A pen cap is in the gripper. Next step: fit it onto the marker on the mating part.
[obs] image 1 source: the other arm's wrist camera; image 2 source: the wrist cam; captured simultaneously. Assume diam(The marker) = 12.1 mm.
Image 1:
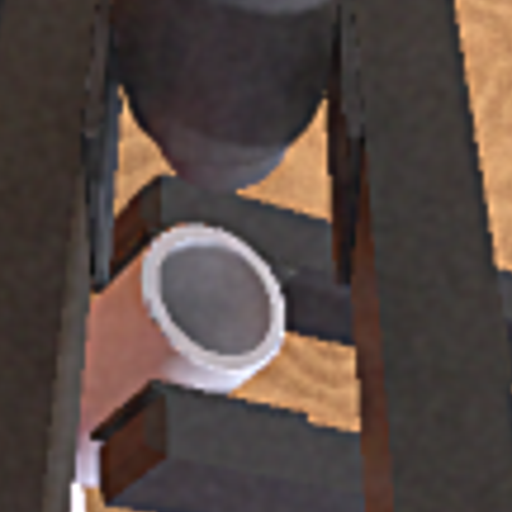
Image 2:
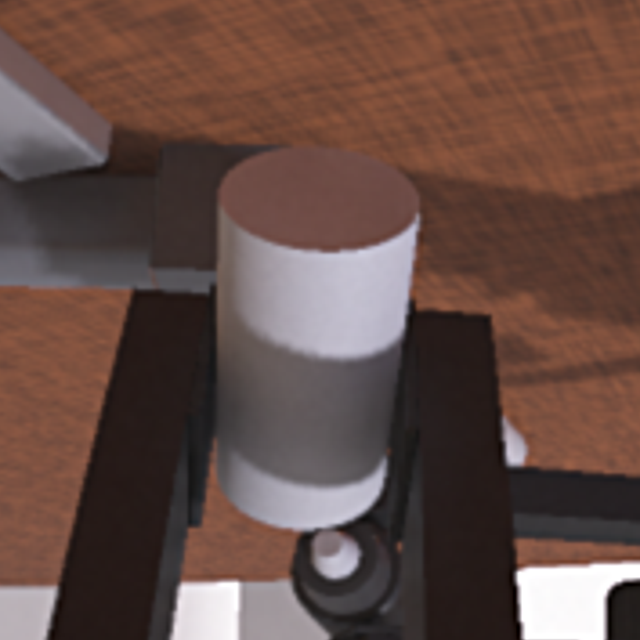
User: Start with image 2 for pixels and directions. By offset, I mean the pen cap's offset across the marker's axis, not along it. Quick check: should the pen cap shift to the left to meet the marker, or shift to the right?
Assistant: It should shift to the left.

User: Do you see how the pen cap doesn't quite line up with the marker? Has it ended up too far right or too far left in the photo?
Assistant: It's ended up too far right.

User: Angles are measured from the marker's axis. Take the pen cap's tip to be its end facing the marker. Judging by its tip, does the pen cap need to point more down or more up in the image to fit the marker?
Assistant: up

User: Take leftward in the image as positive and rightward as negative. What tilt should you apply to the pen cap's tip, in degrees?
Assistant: -11°

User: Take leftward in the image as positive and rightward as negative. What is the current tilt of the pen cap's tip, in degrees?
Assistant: 11°

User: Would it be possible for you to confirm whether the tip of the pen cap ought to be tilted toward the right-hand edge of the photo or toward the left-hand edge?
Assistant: It ought to be tilted toward the right-hand edge.
